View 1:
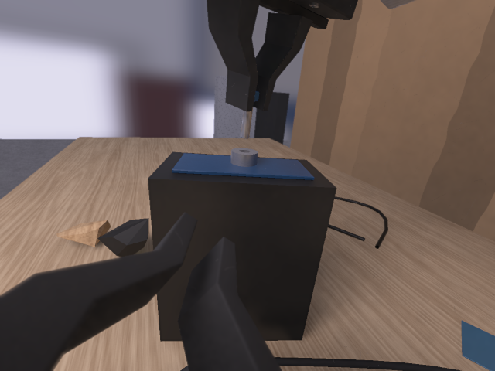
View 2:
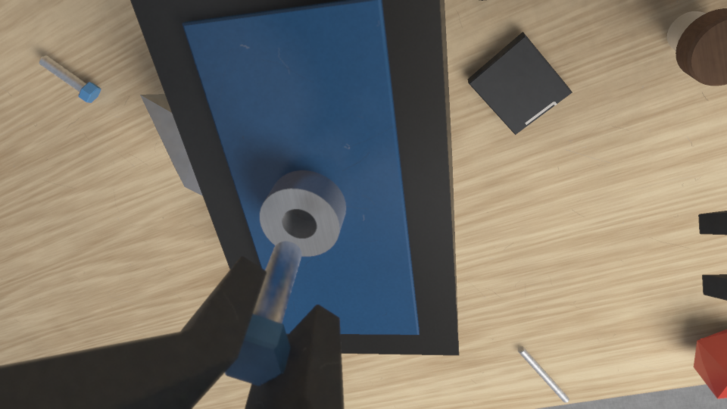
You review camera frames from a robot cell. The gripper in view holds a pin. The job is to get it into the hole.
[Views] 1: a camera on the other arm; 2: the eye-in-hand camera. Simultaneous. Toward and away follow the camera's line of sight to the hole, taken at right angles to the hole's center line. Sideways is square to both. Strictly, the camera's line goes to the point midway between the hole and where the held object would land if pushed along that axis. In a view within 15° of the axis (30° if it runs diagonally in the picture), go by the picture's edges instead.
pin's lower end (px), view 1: x=244, y=137
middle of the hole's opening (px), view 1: x=244, y=151
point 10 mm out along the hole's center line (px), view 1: x=245, y=136
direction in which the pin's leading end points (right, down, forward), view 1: [-0.12, 0.89, 0.44]
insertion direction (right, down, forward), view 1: [-0.08, 0.93, 0.36]
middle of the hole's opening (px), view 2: x=299, y=224
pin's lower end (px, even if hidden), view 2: x=288, y=251
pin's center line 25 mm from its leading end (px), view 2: x=257, y=341
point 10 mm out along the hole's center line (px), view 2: x=286, y=252
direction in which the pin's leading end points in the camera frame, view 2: [0.06, -0.49, 0.87]
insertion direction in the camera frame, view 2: [0.14, -0.53, 0.84]
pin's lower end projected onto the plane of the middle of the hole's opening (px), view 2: x=299, y=226
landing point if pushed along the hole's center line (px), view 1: x=243, y=151
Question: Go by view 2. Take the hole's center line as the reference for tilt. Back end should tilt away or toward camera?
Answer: away
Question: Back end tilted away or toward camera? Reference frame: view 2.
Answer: toward
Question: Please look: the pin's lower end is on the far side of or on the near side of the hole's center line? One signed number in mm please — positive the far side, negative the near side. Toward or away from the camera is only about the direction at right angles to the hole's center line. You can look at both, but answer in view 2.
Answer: 0.6
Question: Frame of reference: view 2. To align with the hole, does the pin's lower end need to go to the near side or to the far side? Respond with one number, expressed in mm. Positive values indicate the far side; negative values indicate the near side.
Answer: -0.6
